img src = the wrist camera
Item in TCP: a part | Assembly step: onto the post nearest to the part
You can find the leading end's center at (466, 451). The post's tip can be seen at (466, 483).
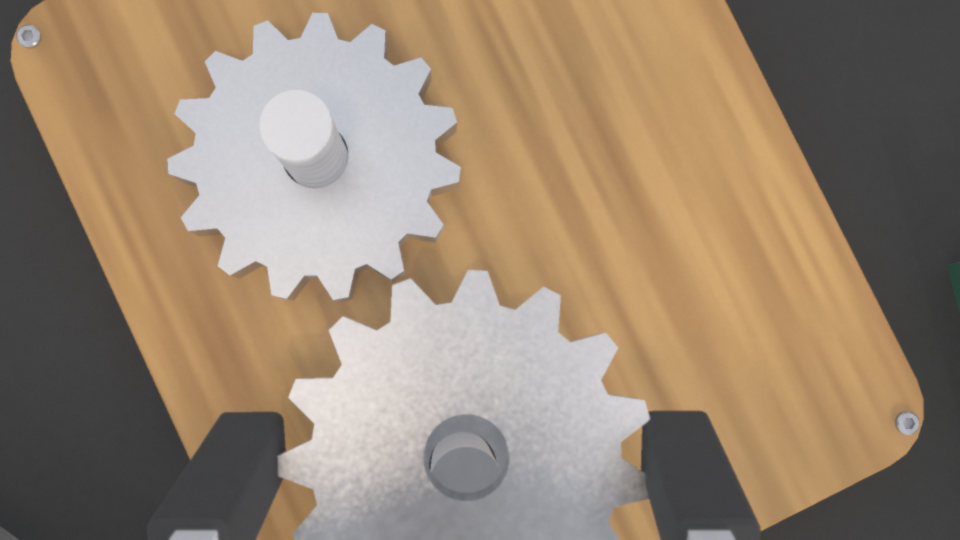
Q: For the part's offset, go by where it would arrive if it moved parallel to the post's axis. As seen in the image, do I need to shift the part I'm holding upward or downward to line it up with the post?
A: downward

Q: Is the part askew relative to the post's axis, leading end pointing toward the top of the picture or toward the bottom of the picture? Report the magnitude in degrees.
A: 0°

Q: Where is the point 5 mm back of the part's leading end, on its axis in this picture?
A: (466, 455)

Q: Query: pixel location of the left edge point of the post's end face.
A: (429, 483)

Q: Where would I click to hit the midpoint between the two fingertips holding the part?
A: (462, 443)

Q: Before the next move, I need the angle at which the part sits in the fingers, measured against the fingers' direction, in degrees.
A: 20

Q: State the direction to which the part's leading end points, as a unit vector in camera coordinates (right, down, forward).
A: [-0.01, 0.08, 1.00]

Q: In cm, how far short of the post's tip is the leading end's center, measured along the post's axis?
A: Hard to tell when looking along the axis: probably 0.00 to 0.90 cm. A side view would help.

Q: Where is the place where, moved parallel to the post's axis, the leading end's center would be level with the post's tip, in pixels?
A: (465, 448)

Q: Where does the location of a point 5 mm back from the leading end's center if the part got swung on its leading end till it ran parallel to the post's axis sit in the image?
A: (467, 455)
